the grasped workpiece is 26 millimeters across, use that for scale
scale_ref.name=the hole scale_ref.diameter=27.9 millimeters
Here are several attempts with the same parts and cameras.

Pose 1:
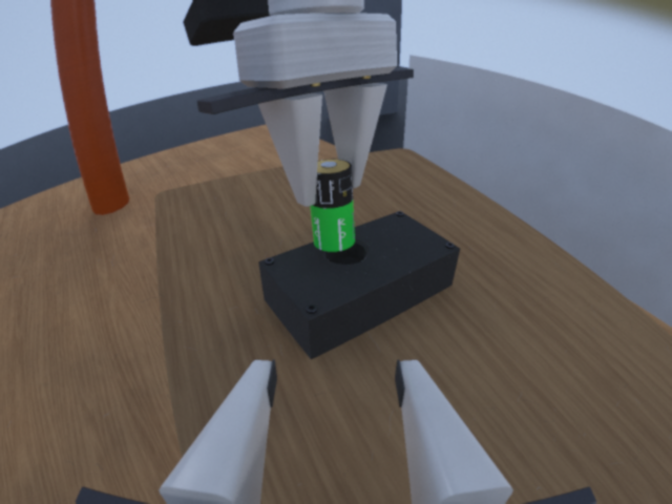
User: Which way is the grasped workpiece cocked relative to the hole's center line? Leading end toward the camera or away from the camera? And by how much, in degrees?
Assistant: Toward, 3.1°
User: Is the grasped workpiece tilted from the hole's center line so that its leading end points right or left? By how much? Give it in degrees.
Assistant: Right, 3.5°
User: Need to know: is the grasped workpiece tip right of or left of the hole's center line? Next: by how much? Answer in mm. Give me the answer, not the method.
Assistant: Left, 7.2 mm
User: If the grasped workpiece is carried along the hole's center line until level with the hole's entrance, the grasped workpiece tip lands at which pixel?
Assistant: [334, 255]
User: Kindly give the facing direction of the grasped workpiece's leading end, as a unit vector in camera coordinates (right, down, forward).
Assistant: [0.06, 0.85, 0.53]
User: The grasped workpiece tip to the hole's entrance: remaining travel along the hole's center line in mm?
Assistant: 11.3 mm

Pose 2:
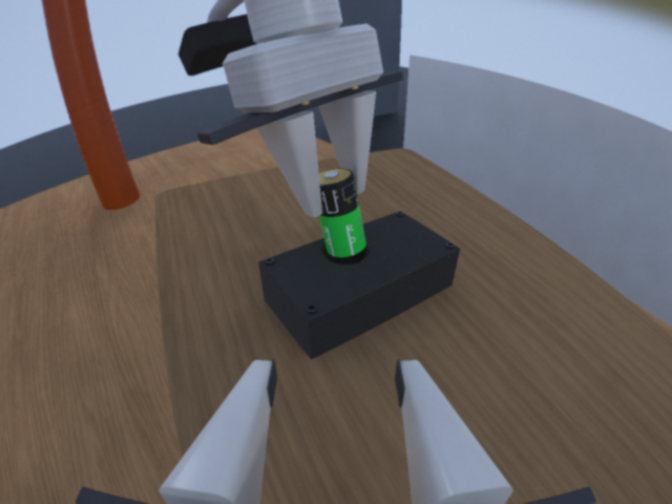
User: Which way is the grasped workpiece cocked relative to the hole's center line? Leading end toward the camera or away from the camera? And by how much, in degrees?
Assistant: Toward, 2.9°
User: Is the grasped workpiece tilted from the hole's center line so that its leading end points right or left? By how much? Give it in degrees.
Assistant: Right, 11.3°
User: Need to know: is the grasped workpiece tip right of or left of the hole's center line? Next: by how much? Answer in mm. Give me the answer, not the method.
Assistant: Right, 0.7 mm
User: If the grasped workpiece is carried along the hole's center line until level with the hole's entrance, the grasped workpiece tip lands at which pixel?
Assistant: [346, 249]
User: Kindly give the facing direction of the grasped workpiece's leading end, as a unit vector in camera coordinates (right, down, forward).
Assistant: [0.19, 0.83, 0.52]
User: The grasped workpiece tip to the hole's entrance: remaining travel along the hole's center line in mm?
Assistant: 2.6 mm

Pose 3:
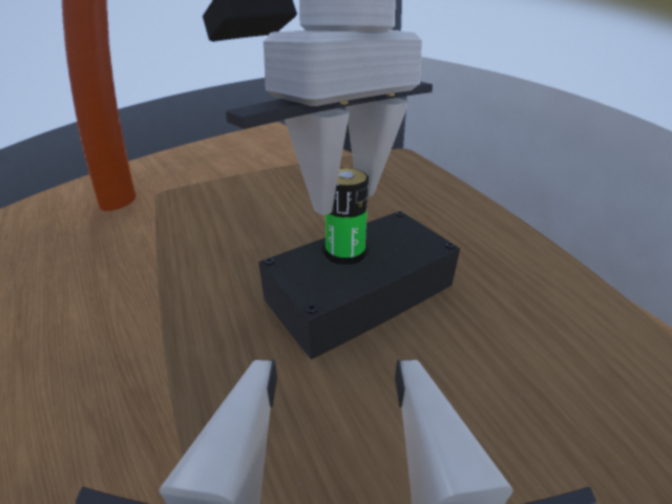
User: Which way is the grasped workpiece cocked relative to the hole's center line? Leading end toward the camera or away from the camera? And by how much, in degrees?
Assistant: 0.0°
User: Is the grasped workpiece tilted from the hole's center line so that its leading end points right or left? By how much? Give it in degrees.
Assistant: 0.0°
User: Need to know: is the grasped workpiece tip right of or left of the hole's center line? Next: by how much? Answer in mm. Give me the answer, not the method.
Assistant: 0.0 mm
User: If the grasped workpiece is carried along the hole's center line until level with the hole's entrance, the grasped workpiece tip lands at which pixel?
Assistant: [345, 250]
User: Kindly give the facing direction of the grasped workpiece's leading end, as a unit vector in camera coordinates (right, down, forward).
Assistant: [0.00, 0.82, 0.57]
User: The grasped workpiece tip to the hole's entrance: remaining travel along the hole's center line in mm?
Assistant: 3.0 mm
